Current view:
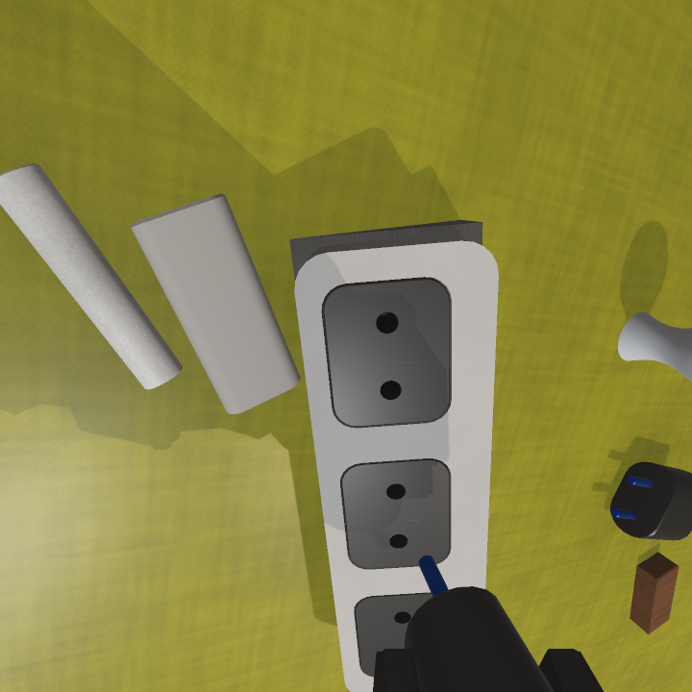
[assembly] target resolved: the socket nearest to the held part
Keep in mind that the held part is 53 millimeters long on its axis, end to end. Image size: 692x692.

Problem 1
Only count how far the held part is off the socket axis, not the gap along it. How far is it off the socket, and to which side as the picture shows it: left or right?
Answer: 3.7 mm to the right

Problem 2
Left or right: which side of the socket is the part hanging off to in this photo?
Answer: right

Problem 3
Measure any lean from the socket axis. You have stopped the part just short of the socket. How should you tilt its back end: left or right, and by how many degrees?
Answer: Left, 11°

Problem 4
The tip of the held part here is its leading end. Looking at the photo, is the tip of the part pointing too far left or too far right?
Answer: It's pointing too far left.

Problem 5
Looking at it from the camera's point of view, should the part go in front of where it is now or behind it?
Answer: front

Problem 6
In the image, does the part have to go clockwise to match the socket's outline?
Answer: No.
